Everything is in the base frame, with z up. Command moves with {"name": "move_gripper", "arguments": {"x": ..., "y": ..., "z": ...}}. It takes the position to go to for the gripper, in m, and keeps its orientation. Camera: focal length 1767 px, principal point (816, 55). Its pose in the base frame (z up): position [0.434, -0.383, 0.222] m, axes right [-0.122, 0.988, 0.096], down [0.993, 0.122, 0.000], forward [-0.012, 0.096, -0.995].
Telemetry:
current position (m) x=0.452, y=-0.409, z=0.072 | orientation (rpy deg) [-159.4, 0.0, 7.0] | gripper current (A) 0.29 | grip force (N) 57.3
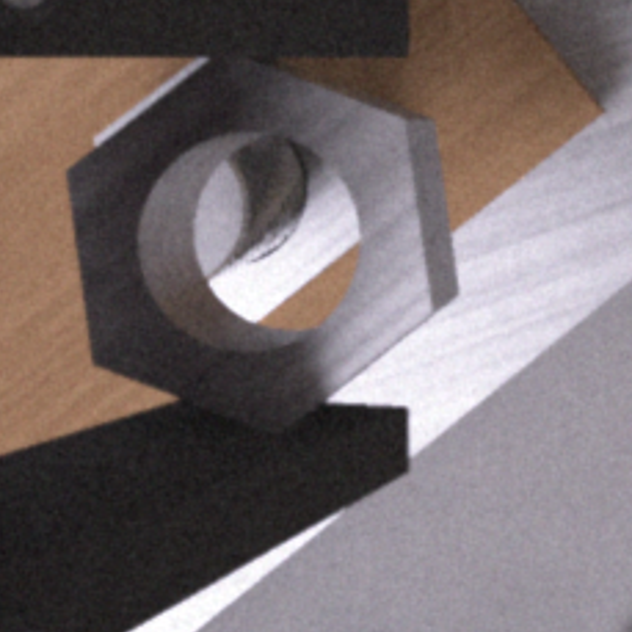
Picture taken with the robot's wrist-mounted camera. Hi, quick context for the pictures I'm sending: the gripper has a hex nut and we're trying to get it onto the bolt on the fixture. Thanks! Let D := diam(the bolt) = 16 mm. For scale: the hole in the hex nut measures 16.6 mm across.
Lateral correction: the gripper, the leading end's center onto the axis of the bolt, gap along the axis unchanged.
{"name": "move_gripper", "arguments": {"x": 0.453, "y": -0.424, "z": 0.072}}

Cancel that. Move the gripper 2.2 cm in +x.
{"name": "move_gripper", "arguments": {"x": 0.474, "y": -0.409, "z": 0.072}}
